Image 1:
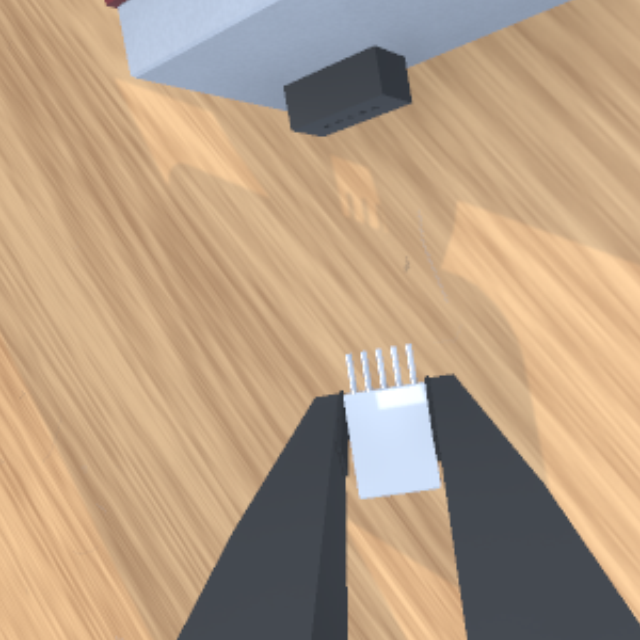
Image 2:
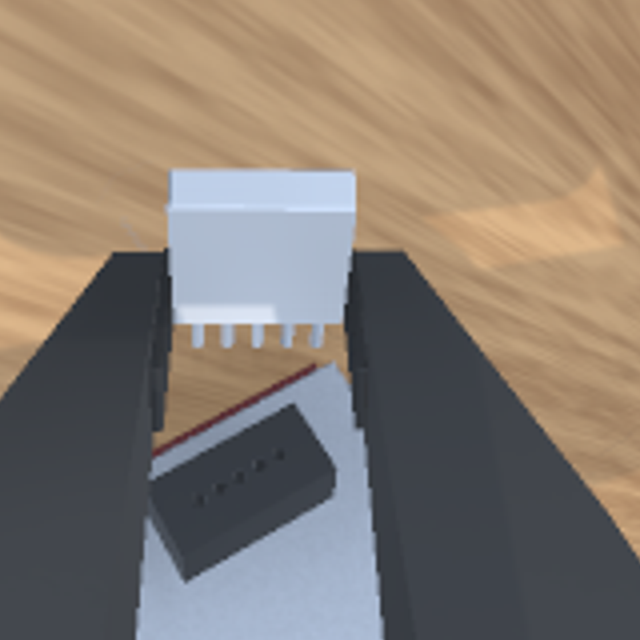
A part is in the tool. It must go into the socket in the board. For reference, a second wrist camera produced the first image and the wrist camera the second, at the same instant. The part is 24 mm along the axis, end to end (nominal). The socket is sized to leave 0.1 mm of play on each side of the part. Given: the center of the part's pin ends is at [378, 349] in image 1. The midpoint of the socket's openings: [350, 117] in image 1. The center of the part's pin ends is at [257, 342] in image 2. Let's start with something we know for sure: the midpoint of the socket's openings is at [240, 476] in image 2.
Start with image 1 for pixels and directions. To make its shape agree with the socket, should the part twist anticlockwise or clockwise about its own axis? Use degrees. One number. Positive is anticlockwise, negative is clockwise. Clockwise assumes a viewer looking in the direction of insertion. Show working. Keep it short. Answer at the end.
Across its tip, its midline runs from [345, 354] to [411, 343]
Matched to the socket, that would run from [351, 353] to [406, 344]
So it's rolled about 30° clockwise
Final answer: 30
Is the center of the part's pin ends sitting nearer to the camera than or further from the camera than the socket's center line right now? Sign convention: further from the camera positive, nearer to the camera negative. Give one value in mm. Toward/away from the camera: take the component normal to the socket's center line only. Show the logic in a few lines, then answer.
Image 1: tip at [378, 349], socket at [350, 117]
Image 2: tip at [257, 342], socket at [240, 476]
Let g be the gap along the axis, d the offset away from image 1's camera, and s the offset to the right in image 1
s ≈ -2.0 mm
In image 1 it looks 36.6 mm out along the axis: 0.96 g + 0.27 d = 36.6
In image 2 it looks 10.9 mm out along the axis: 0.4 g + 0.91 d + 0.07 s = 10.9
Solving: g = 39.6 mm, d = -5.3 mm
Final answer: -5.3
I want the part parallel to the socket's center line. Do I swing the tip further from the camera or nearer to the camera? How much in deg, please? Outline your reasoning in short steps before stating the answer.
If it were straight, the part would be seen about 91° from end-on
It's seen about 89° from end-on
Its back end leans 91 - 89 = 2° nearer to the camera, so its tip points further from the camera
Final answer: nearer, 2°
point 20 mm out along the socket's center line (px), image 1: [370, 234]
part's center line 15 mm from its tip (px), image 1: [392, 437]
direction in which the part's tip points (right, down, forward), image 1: [-0.16, -0.99, -0.04]
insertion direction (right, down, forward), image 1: [-0.17, -0.98, -0.07]
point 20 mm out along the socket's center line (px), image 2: [239, 391]
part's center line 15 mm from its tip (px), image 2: [259, 253]
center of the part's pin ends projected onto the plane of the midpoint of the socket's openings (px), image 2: [255, 523]
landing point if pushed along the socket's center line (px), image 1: [337, 110]
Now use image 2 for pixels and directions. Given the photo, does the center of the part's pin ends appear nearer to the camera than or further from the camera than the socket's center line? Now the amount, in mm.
nearer, 5.3 mm
